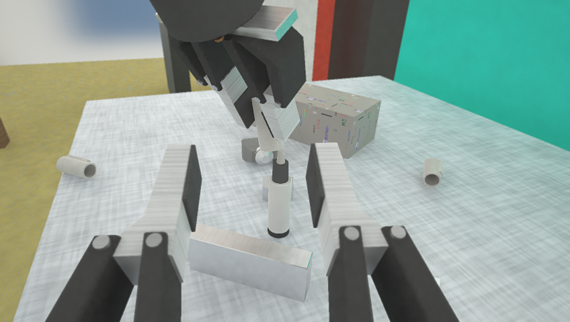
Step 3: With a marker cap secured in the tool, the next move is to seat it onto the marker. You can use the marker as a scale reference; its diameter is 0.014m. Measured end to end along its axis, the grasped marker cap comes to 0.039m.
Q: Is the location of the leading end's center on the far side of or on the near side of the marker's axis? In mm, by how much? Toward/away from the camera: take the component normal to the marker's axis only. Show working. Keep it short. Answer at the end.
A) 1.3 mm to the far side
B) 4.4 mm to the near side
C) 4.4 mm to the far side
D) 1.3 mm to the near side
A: Leading end at (271, 147), marker at (281, 150)
Gap along the axis ≈ 4.6 mm
Pushed straight on, it lands at (271, 152)
Its miss has a component of 2.6 px to the near side
Scale that way ≈ 0.59 px/mm
Offset = 2.6 / 0.59 = 4.4 mm
So: B
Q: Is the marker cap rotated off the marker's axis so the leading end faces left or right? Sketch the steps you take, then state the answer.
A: Leading end at (271, 147)
10 mm back along its center line: (269, 135)
If it were straight, that would be at (271, 135)
The difference has a component of 2.1 px left
At about 1.32 px/mm, that's 2.1 / 1.32 = 1.6 mm
Its top leans asin(1.6 / 10) = 9° that way, so its leading end points right
So: Right
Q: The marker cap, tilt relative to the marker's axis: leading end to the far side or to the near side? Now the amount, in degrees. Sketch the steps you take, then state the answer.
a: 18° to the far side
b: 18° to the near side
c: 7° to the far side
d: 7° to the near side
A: If it were straight, the marker cap would be seen about 63° from end-on
It's seen about 70° from end-on
Its top leans 70 - 63 = 7° to the far side, so its leading end points to the near side
So: d
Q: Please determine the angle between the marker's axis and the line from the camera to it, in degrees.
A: 63°
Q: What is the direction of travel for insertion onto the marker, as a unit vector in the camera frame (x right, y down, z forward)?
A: [-0.03, 0.88, 0.48]
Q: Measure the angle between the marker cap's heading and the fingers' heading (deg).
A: 31°
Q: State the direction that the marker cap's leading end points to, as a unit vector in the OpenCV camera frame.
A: [0.13, 0.91, 0.38]
